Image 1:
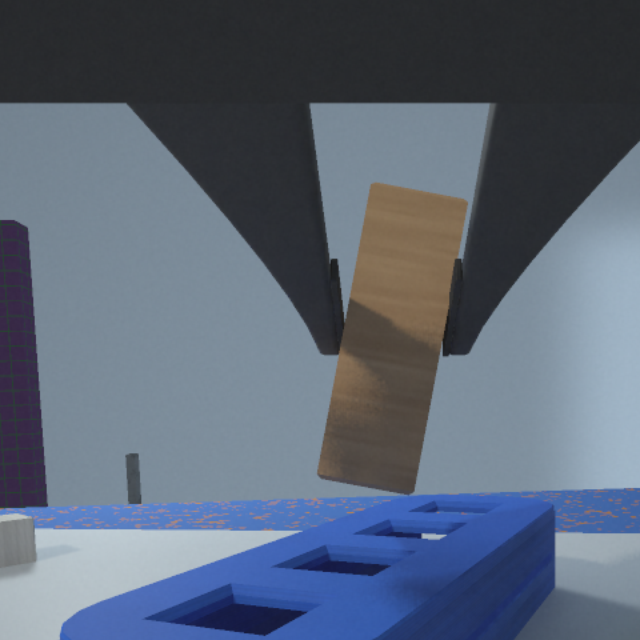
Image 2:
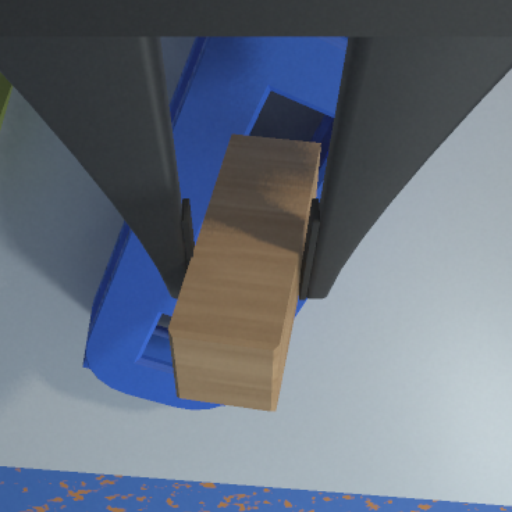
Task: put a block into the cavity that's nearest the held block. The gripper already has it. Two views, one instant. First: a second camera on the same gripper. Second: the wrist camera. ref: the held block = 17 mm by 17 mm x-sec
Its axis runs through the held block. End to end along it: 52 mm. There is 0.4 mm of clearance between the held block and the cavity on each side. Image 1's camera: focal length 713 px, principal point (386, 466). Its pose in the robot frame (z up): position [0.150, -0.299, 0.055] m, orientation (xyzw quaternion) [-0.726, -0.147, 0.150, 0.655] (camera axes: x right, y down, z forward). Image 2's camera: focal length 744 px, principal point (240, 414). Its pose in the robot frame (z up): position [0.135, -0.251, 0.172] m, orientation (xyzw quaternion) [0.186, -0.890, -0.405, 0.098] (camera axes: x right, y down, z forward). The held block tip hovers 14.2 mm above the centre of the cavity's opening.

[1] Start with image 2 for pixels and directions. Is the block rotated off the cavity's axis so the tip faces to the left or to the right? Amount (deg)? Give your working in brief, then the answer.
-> Tip at (275, 174)
50 mm back along its center line: (226, 365)
If it were straight, that would be at (293, 350)
The difference has a component of 69.3 px to the left
At about 6.35 px/mm, that's 69.3 / 6.35 = 10.9 mm
Its rear end leans asin(10.9 / 50) = 13° that way, so its tip points to the right
So: 13 degrees right
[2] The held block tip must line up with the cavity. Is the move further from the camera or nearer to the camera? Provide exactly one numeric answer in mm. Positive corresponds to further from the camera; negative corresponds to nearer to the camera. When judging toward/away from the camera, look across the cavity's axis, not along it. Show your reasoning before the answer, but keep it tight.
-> Image 2: tip at (275, 174), cavity at (290, 147)
Image 1: tip at (365, 485), cavity at (346, 558)
Let g be the gap along the axis, d the offset away from image 2's camera, and s the offset to the right in image 2
s ≈ -3.6 mm
In image 2 it looks 4.5 mm out along the axis: 0.5 g + 0.87 d + 0.02 s = 4.5
In image 1 it looks 13.2 mm out along the axis: 0.98 g + 0.22 d - 0.02 s = 13.2
Solving: g = 14.0 mm, d = -2.8 mm
So: 2.8
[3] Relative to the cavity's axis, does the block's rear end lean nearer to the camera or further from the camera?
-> Further
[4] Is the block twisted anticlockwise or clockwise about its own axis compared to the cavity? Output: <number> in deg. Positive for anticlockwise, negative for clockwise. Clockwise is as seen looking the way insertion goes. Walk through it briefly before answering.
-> Across its tip, its midline runs from (236, 169) to (314, 178)
Matched to the cavity, that would run from (240, 156) to (309, 191)
So it's rolled about 24° anticlockwise
So: 24
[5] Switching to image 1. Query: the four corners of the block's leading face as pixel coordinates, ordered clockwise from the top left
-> (320, 478), (327, 476), (405, 491), (408, 495)
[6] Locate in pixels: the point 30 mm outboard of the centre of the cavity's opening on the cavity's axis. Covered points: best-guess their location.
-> (342, 399)
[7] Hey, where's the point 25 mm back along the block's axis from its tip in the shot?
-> (390, 351)
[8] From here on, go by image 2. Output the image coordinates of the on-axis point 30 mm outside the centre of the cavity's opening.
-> (301, 231)
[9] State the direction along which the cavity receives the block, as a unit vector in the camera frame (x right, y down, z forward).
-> [-0.02, -0.76, 0.65]
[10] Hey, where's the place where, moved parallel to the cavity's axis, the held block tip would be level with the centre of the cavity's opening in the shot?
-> (271, 137)
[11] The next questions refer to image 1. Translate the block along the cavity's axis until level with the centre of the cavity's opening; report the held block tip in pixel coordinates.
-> (367, 561)
